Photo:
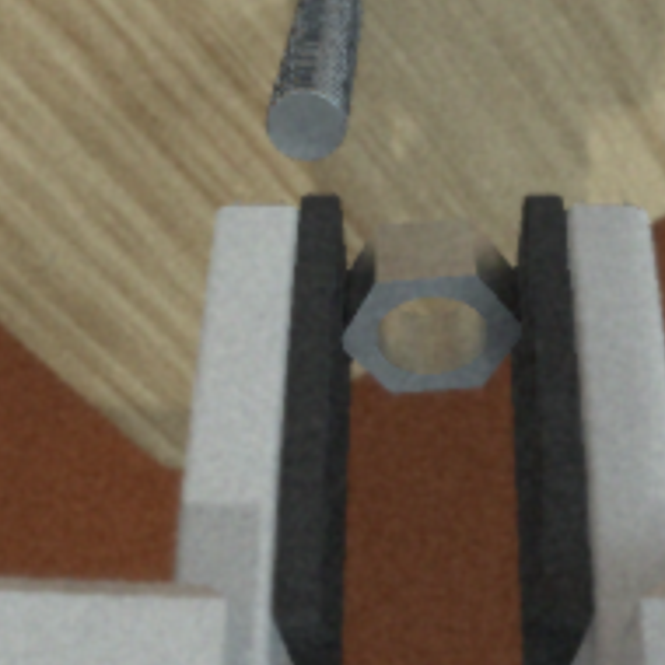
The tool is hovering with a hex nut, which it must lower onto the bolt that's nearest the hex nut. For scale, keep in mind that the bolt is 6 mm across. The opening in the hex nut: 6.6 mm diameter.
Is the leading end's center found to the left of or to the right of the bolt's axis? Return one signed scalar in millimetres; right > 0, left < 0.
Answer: 9.0
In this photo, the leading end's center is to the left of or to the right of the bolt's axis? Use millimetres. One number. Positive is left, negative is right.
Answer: -9.0
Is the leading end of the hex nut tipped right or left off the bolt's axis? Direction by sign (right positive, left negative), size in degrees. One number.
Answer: -3
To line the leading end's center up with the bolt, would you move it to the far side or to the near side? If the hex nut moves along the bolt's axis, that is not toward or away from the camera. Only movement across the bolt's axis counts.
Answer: Near side
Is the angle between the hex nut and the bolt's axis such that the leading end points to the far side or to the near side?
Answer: Near side
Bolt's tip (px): (305, 127)
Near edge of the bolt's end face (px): (307, 90)
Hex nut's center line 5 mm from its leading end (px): (431, 336)
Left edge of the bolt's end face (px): (264, 124)
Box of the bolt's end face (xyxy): [264, 90, 346, 162]
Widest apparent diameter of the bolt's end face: 82 px
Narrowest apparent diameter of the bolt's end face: 71 px
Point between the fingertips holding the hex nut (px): (431, 261)
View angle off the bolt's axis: 29°
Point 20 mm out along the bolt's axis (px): (272, 298)
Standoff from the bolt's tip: 13.6 mm
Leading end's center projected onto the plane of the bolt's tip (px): (428, 166)
